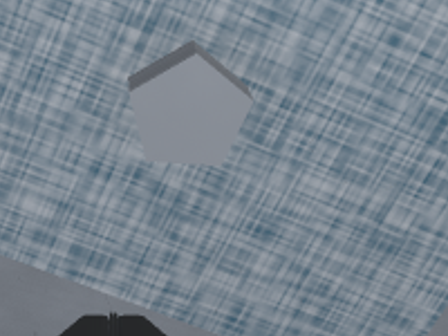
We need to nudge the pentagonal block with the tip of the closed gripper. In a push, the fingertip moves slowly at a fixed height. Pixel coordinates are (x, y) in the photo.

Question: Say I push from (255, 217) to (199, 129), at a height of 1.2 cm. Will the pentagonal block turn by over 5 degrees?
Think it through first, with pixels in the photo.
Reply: In the photo, it goes mostly up.
The center of mass is at (187, 107).
The push's line passes through the center of mass.
Pushing up, through the center of mass, slides it with almost no turn.
Answer: No
